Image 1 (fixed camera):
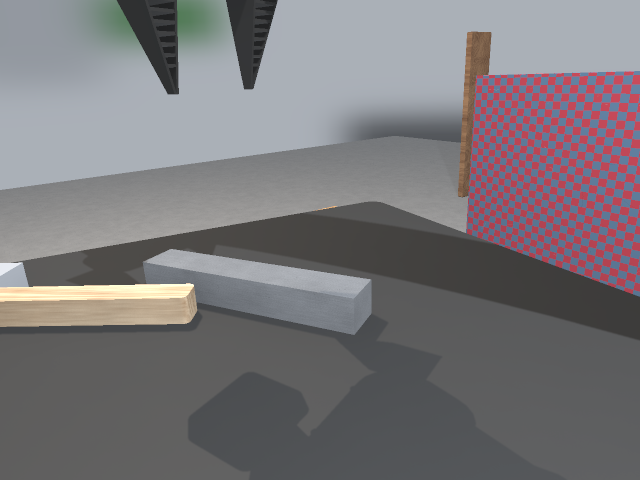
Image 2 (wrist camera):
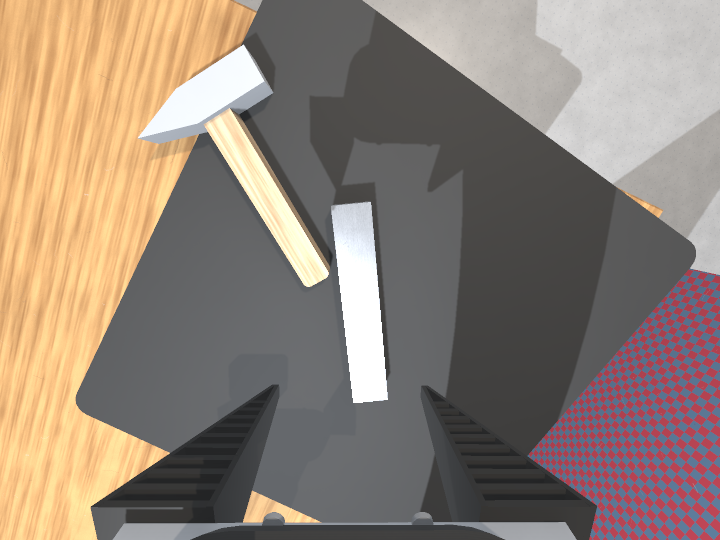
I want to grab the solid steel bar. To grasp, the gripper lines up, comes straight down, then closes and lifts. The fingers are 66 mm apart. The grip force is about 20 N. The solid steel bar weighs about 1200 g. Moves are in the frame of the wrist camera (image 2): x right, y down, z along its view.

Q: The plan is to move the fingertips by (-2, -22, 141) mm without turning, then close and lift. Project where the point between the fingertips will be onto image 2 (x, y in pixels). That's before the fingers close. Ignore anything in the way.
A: (353, 307)

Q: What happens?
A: It's held firmly, and lifts cleanly.

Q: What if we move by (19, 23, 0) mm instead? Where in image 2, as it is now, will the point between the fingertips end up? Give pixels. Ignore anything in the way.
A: (390, 439)

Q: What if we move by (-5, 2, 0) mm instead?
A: (340, 394)
